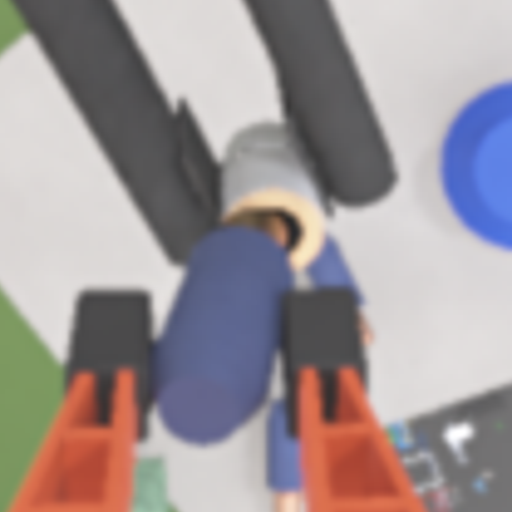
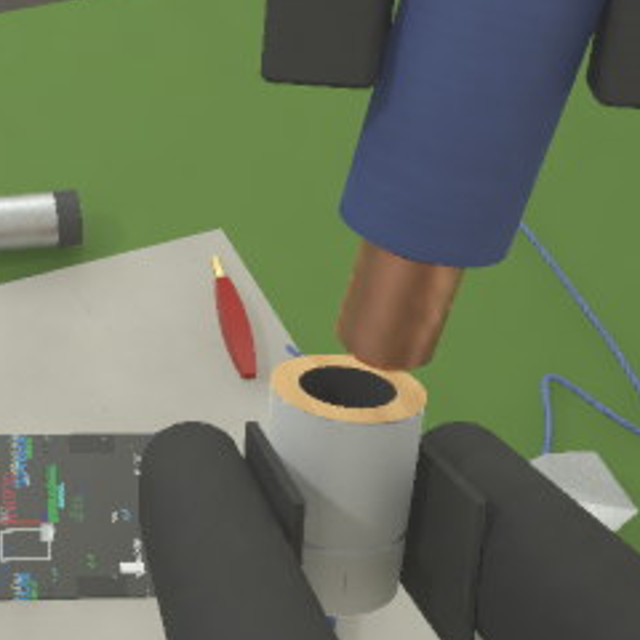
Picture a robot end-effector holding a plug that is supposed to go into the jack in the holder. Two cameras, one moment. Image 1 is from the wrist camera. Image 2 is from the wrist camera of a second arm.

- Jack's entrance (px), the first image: [272, 233]
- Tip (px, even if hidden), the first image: [255, 230]
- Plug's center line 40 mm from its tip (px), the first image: [208, 378]
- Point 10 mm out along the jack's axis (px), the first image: [275, 269]
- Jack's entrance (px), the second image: [347, 386]
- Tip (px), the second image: [379, 352]
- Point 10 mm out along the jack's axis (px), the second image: [357, 299]
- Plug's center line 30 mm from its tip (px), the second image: [478, 61]
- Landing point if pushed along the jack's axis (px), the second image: [372, 411]
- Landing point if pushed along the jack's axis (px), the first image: [254, 207]

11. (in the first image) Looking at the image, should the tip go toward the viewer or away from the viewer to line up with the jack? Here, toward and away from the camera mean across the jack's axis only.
Away

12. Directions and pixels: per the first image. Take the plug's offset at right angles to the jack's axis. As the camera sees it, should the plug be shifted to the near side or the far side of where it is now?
the far side

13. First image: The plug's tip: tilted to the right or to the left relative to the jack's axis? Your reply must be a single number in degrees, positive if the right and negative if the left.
+9

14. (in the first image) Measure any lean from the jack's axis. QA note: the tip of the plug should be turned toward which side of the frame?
Left

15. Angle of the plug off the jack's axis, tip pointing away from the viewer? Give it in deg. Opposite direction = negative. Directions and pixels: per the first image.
+6

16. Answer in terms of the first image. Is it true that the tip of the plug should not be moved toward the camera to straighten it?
No

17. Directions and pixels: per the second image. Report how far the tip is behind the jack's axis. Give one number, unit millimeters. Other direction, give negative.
-5

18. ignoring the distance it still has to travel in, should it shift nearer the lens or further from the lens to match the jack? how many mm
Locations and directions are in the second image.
further from the lens, 5 mm
